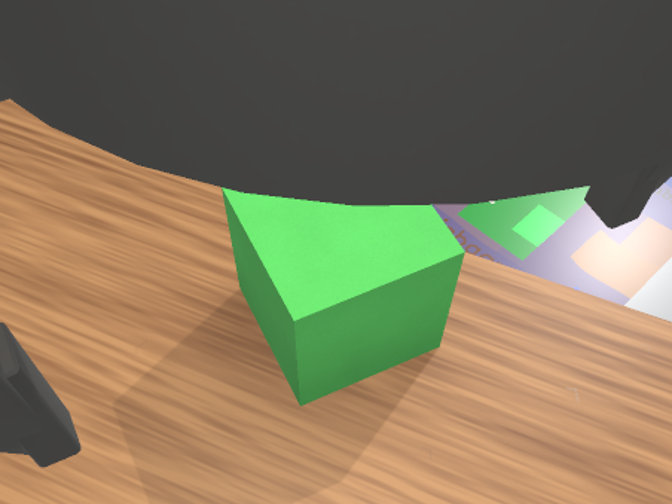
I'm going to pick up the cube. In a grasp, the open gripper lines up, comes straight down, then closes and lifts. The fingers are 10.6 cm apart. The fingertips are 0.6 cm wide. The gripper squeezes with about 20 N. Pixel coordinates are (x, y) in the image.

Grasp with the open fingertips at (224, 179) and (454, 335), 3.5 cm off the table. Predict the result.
It's held firmly, and lifts cleanly.
